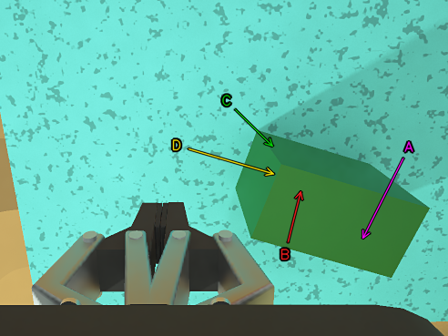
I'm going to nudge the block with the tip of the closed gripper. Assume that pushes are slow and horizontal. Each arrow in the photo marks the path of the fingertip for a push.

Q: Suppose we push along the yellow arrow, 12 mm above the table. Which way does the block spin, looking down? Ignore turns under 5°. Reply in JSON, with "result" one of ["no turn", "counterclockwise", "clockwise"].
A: {"result": "no turn"}
